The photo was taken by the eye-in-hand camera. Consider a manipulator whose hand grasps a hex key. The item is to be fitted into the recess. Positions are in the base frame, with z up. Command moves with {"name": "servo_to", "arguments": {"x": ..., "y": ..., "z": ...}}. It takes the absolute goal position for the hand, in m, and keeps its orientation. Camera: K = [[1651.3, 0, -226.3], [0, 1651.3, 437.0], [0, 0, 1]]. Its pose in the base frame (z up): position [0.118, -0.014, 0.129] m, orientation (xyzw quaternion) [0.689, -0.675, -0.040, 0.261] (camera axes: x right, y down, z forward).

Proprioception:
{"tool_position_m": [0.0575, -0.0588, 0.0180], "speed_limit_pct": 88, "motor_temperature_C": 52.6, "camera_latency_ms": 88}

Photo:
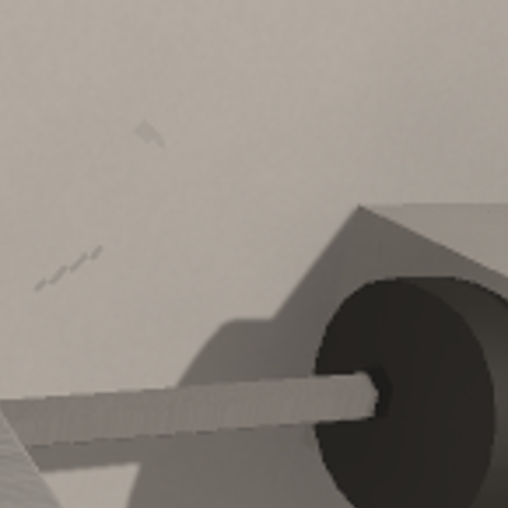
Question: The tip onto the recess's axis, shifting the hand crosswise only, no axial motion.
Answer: {"name": "servo_to", "arguments": {"x": 0.0567, "y": -0.0588, "z": 0.0154}}
